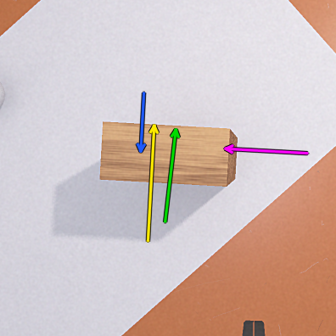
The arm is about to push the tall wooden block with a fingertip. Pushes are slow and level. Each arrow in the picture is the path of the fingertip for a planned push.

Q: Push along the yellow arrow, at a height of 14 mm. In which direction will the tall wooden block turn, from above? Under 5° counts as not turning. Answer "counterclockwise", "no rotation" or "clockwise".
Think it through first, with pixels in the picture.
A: The push goes from (147, 240) to (154, 125).
In the picture, it goes mostly up.
The center of mass is at (180, 155). Projected to the push's height, it's at (188, 155).
The push's line passes left of the center of mass.
Pushing up, left of the center of mass, turns it clockwise.
Answer: clockwise
